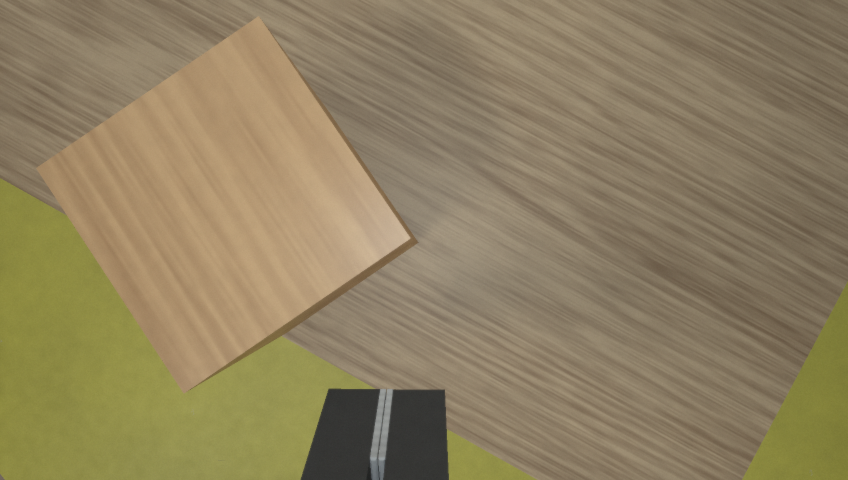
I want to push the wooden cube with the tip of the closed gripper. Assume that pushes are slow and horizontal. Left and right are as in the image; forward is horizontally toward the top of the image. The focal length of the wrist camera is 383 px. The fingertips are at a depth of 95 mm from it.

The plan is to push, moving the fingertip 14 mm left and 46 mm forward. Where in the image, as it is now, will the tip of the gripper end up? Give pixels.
(333, 234)

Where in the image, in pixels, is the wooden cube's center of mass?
(276, 214)

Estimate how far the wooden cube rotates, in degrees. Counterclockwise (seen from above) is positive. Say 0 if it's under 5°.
16

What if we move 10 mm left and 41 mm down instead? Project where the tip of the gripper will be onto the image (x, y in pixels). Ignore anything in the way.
(371, 367)

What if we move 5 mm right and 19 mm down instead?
(411, 390)

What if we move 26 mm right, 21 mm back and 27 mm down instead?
(480, 449)

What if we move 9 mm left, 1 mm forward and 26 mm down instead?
(367, 379)

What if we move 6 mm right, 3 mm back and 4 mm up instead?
(411, 438)

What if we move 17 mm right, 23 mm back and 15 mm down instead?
(452, 476)
